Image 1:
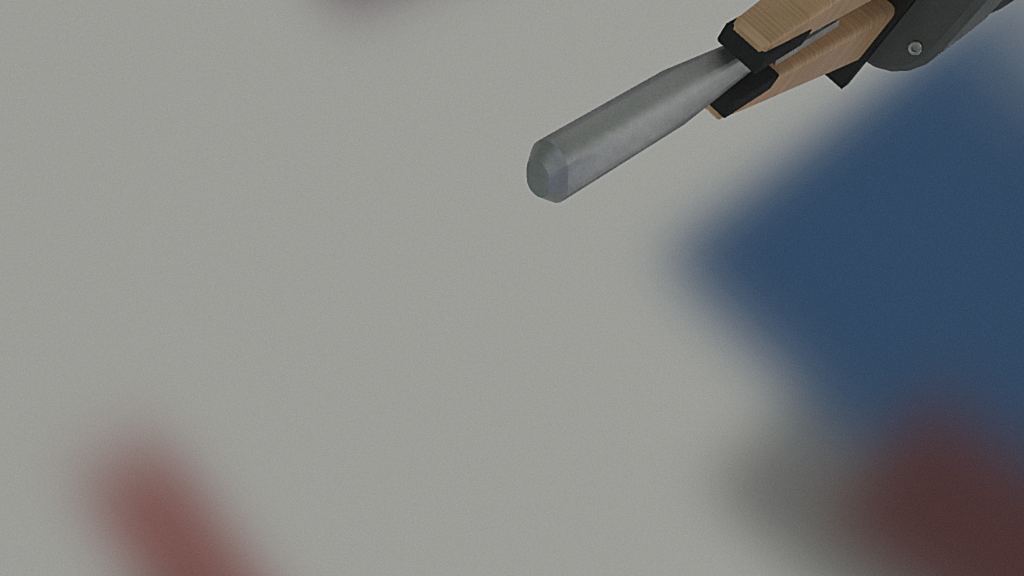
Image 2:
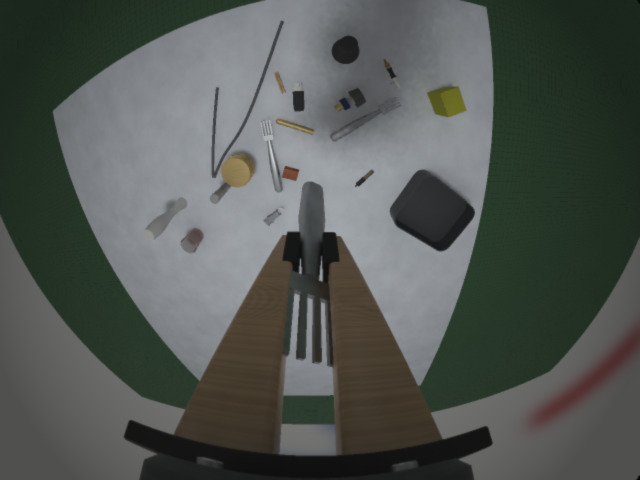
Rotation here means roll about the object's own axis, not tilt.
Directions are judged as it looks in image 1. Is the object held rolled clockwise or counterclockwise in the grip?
Counterclockwise
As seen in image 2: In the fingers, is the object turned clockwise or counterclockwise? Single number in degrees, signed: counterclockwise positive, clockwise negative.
-24.4
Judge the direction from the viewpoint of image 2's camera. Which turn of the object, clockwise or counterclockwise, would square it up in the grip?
Counterclockwise
